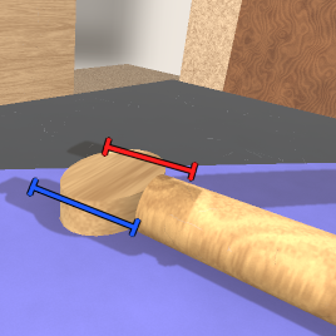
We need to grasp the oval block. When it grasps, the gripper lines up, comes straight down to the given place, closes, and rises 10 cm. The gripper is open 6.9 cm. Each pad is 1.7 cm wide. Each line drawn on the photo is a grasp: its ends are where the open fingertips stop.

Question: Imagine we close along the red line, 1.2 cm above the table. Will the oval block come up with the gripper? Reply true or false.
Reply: false
